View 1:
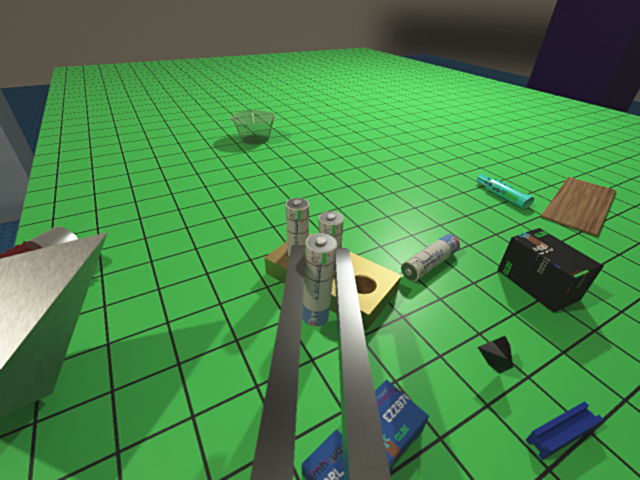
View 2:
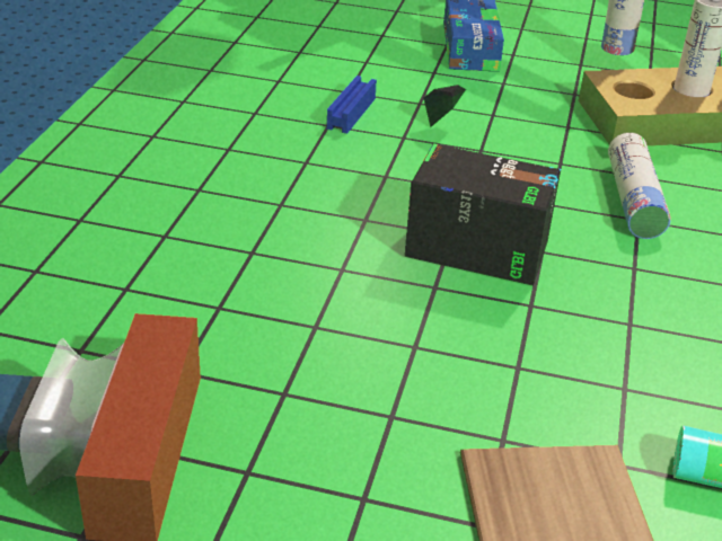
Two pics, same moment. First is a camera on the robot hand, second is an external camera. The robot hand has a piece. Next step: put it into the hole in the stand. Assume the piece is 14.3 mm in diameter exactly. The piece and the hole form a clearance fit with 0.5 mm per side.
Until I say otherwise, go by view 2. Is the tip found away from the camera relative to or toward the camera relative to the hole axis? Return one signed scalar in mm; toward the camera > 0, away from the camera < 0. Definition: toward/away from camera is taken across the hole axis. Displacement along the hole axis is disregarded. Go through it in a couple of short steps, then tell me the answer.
View 2: tip at (617, 48), hole at (634, 89)
View 1: tip at (315, 316), hole at (362, 284)
Let g be the gap along the axis, d the offset away from view 2's camera, and s the offset to the right in view 2
s ≈ -10.0 mm
In view 2 it looks 15.8 mm out along the axis: 0.91 g + 0.42 d + 0.01 s = 15.8
In view 1 it looks -22.7 mm across the axis (right is positive): -0.78 d - 0.62 s = -22.7
Solving: g = 0.4 mm, d = 37.1 mm
Answer: -37.1
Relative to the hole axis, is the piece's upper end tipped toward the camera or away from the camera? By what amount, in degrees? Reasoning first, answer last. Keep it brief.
Tip at (617, 48)
20 mm back along its center line: (625, 4)
If it were straight, that would be at (626, 4)
The difference has a component of 0.6 px toward the camera
At about 0.88 px/mm, that's 0.6 / 0.88 = 0.7 mm
Its upper end leans asin(0.7 / 20) = 2° that way, so its tip points away from the camera
Answer: Toward, 2°
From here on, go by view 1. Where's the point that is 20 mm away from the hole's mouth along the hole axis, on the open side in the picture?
(366, 258)
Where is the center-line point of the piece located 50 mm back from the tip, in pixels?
(321, 242)
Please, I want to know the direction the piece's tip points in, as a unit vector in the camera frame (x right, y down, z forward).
[-0.06, 0.80, 0.60]
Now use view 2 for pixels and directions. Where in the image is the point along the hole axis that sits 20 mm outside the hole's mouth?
(644, 43)
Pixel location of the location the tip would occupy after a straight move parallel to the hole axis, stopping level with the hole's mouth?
(617, 49)
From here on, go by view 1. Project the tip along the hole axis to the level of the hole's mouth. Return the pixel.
(315, 316)
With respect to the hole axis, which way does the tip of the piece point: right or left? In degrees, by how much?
Left, 2°
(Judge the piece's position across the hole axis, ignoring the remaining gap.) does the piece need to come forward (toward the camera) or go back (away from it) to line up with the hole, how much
back, 28.7 mm
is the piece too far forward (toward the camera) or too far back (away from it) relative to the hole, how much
too far forward, 28.7 mm
